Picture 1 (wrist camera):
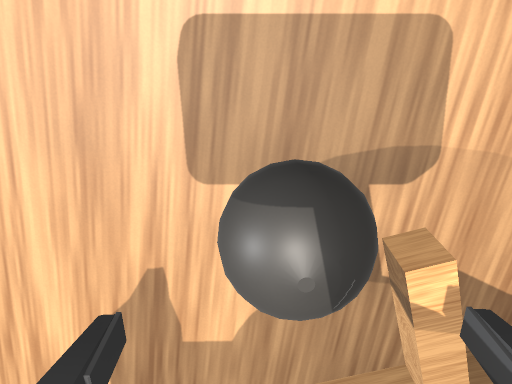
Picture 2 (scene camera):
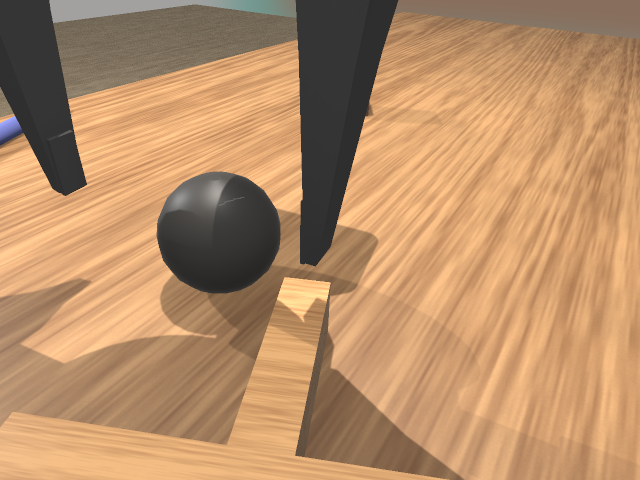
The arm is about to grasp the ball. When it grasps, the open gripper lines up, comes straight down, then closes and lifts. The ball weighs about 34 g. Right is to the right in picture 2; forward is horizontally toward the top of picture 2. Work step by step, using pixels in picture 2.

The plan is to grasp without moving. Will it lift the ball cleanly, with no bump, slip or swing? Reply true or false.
Open fingertips: [76, 190] and [306, 255]
Their height above the table: 39 mm
Way in: clear.
The fingers overlap it by 4 mm from their tips.
They meet a corner or a slope.
That's too steep for friction to hold.
Answer: false
